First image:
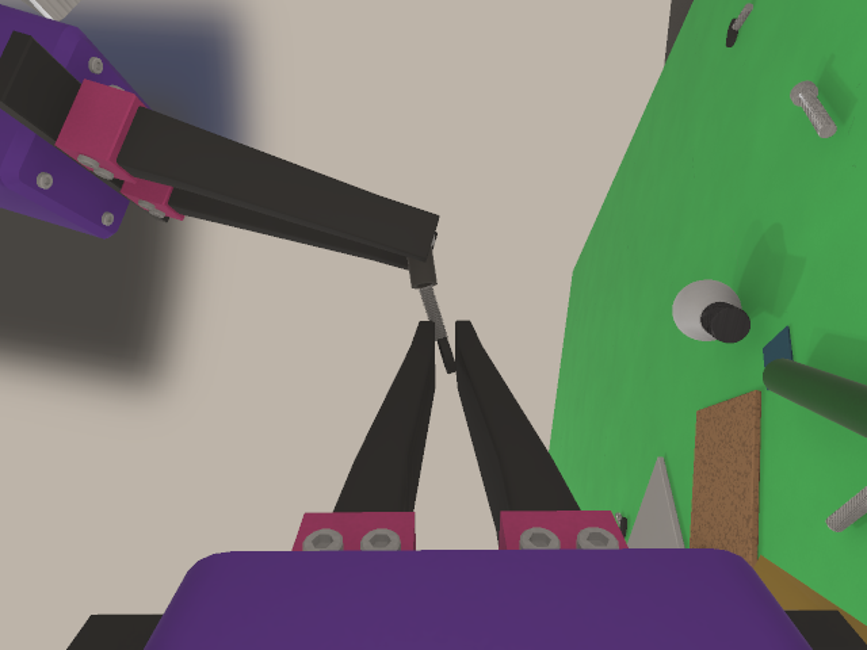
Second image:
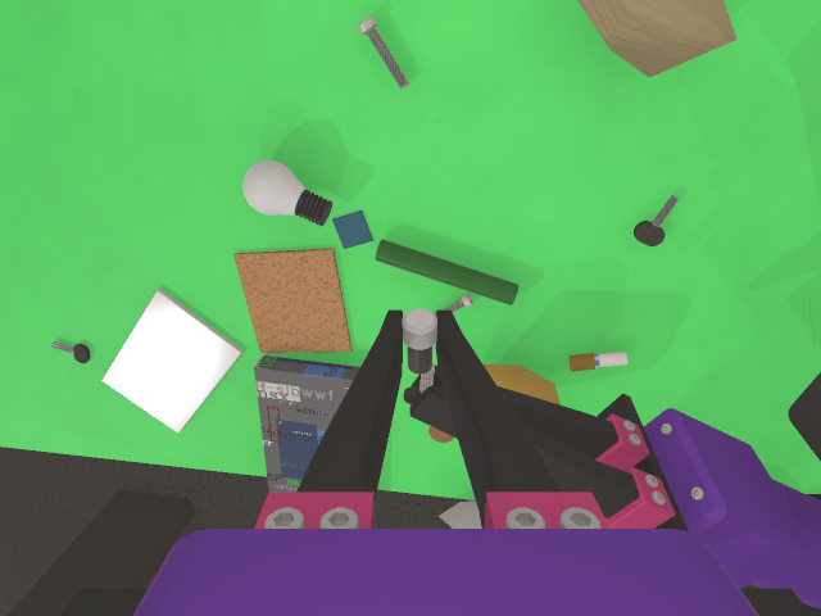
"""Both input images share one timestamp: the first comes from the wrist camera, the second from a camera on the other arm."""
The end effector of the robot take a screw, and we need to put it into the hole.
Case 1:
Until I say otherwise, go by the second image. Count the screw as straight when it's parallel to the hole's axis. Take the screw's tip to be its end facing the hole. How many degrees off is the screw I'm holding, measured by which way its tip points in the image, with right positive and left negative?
3°

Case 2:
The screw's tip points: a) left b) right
b

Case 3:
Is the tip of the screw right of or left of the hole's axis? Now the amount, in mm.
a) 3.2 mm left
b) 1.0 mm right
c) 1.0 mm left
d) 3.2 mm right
d

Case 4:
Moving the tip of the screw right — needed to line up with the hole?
No

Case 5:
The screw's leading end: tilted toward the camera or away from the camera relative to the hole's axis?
Toward
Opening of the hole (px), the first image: (424, 285)
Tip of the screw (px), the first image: (425, 288)
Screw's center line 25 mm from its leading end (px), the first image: (448, 359)
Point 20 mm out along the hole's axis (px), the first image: (432, 342)
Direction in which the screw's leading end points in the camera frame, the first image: [-0.30, -0.95, 0.10]
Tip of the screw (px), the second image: (428, 367)
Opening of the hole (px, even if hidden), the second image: (419, 364)
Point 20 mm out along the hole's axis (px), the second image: (419, 397)
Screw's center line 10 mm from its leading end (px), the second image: (426, 380)
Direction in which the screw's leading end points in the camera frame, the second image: [0.04, -0.60, -0.80]
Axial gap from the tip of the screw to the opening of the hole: 1.8 mm
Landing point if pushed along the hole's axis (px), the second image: (428, 364)
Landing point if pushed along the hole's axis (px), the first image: (424, 283)

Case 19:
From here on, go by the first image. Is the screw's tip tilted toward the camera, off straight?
Yes.
